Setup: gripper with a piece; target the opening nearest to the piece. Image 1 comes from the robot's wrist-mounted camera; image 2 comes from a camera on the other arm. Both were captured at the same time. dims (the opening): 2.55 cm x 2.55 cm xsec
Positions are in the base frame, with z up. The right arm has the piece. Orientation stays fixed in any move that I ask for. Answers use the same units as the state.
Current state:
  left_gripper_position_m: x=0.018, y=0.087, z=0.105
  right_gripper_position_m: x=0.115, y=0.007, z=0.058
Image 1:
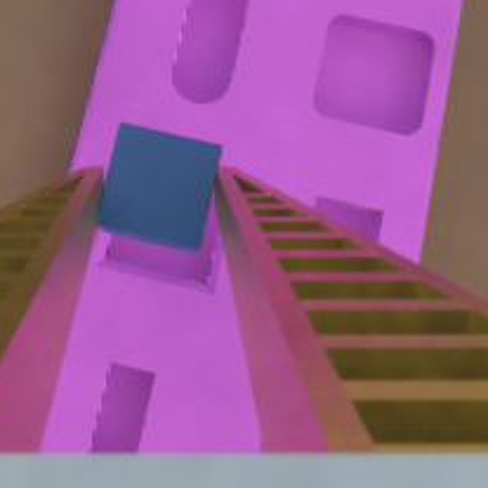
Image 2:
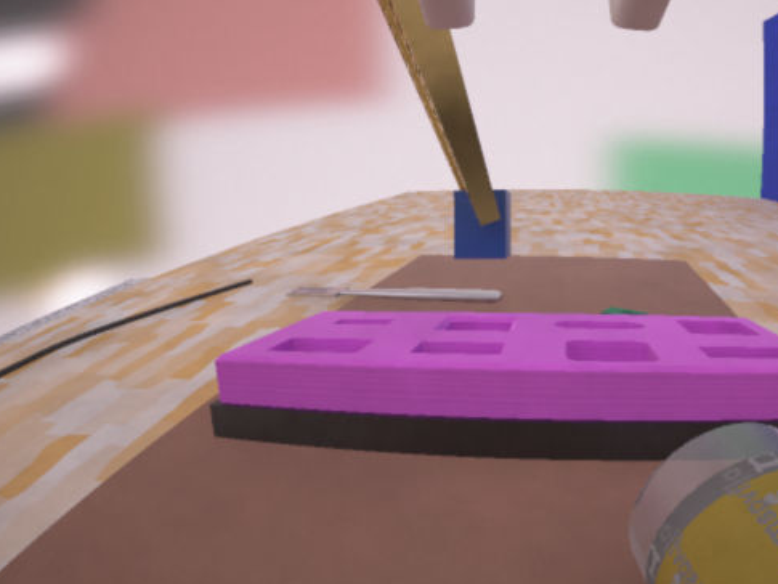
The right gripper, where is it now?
x=0.115, y=0.007, z=0.058
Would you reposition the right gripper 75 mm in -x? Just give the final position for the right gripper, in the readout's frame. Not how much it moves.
x=0.040, y=0.007, z=0.058
